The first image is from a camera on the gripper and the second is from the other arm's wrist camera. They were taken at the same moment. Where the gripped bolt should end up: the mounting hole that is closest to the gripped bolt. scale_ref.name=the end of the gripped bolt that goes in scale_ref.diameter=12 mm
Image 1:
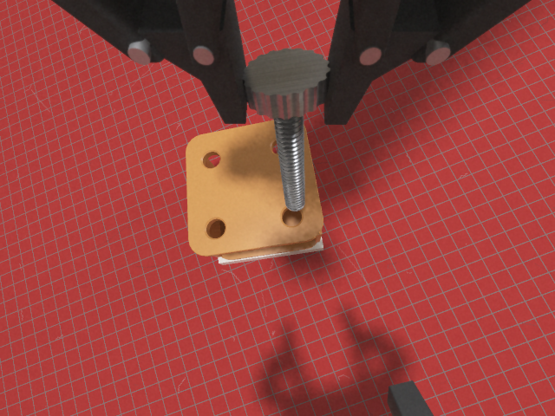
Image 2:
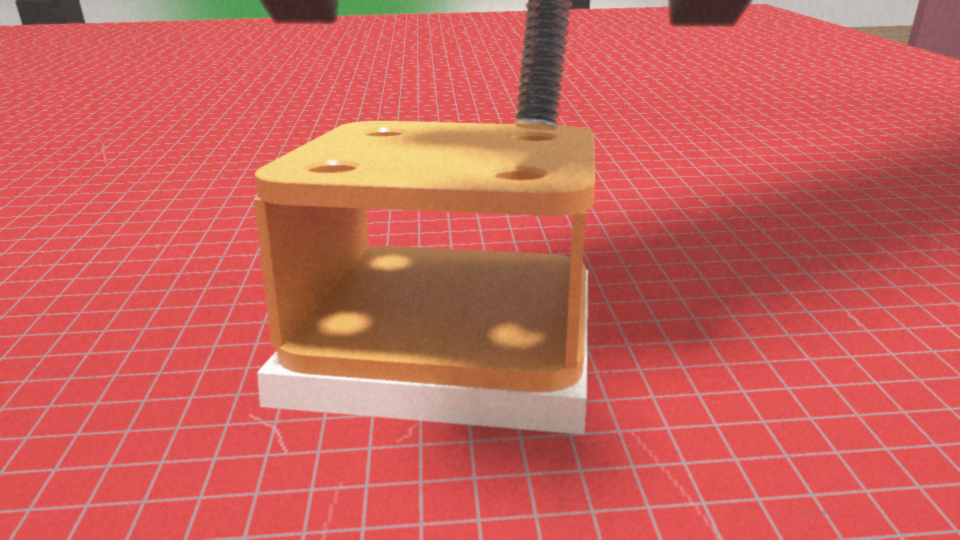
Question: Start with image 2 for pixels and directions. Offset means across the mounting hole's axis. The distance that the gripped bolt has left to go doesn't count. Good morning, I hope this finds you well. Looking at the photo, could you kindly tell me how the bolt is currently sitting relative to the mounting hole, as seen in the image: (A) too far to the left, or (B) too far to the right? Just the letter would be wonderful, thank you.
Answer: B

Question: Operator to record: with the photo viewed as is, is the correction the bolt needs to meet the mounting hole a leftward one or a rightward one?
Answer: Leftward

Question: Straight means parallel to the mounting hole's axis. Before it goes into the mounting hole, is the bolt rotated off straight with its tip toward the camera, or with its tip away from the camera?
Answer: It's rotated with its tip toward the camera.

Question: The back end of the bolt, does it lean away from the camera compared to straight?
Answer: Yes

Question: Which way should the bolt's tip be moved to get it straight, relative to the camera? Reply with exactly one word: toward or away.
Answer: away

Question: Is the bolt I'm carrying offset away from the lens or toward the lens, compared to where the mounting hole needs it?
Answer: It's offset away from the lens.

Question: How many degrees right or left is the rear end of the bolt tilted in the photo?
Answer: 5° right.

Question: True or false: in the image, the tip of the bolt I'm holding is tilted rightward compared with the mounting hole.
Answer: False

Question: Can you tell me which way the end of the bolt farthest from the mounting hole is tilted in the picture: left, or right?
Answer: Right
